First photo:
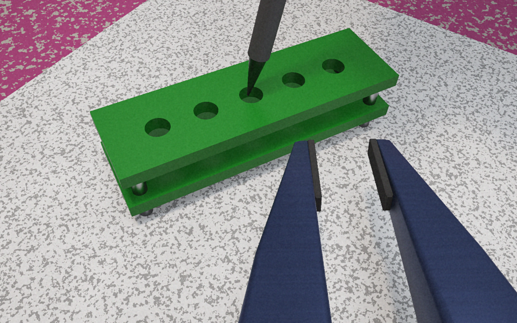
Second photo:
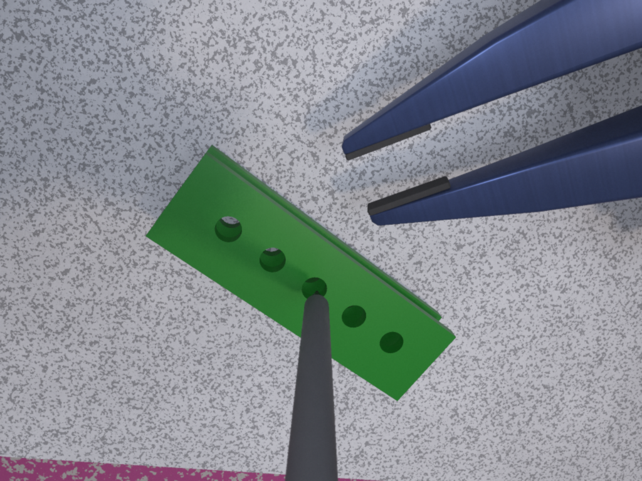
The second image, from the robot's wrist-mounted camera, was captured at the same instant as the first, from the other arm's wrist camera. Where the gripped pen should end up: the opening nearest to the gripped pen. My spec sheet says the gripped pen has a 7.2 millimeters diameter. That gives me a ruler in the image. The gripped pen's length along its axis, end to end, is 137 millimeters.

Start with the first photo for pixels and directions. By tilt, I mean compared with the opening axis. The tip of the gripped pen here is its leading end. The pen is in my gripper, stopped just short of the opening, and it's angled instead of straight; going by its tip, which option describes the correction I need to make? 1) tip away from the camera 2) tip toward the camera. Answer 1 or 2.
1
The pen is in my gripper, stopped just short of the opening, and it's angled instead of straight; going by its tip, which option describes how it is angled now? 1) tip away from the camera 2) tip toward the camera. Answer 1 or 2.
2
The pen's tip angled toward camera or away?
toward
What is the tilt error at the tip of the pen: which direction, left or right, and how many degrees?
Left, 11°
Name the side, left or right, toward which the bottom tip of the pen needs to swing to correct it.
right
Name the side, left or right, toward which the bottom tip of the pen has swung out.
left
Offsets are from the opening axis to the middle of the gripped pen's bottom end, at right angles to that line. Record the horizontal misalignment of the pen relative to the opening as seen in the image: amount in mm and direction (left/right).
1 mm left
